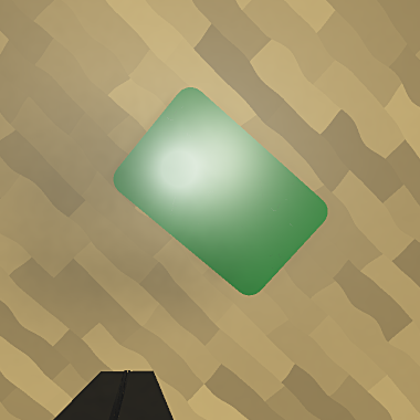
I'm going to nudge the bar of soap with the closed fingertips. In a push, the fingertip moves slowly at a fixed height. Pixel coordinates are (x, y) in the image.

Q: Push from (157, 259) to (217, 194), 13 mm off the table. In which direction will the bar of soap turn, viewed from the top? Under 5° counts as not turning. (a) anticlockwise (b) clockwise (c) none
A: c
